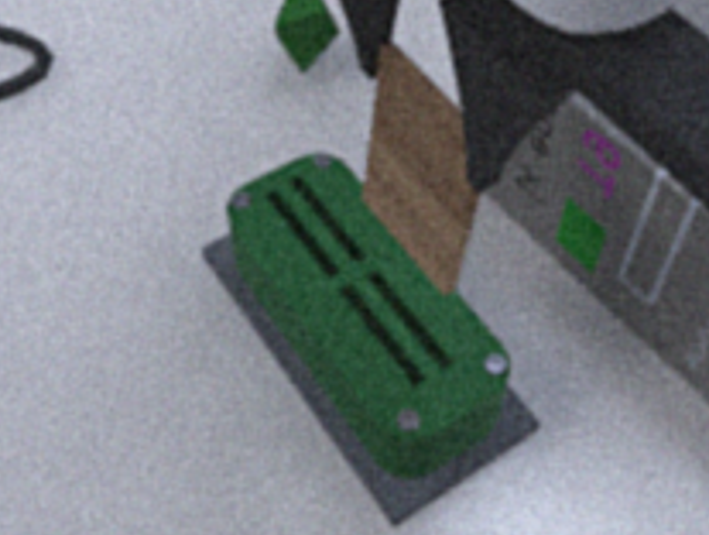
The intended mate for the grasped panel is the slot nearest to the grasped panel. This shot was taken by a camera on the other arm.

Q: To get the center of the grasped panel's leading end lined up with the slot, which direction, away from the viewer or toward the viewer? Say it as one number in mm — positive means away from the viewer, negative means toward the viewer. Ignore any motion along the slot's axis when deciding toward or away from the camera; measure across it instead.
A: -1.6
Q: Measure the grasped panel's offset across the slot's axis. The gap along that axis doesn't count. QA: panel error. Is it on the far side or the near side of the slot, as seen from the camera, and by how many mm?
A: Far side, 1.6 mm
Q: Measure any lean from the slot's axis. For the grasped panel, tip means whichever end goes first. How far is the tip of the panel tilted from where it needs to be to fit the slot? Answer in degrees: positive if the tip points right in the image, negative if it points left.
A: -4.5°
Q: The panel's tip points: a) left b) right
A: a
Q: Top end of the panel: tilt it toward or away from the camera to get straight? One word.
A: toward
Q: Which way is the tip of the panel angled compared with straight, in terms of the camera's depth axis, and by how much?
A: Toward the camera, 3.6°
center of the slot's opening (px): (408,316)
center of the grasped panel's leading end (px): (407,243)
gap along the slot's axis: 28.0 mm
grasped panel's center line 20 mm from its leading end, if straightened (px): (411,185)
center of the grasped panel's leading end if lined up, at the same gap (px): (413,249)
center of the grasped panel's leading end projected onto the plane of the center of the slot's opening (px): (402,310)
